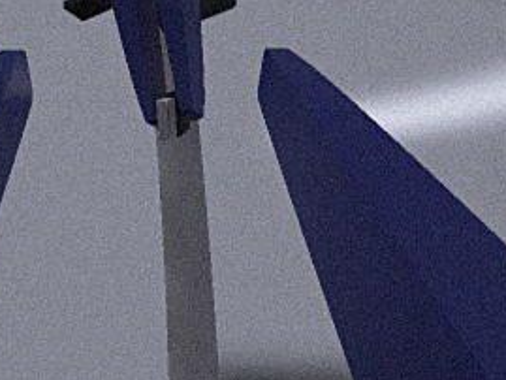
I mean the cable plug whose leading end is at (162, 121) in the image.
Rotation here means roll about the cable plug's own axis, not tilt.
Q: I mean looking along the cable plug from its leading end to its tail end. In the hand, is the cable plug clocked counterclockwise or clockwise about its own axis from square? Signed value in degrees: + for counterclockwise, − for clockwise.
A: -16
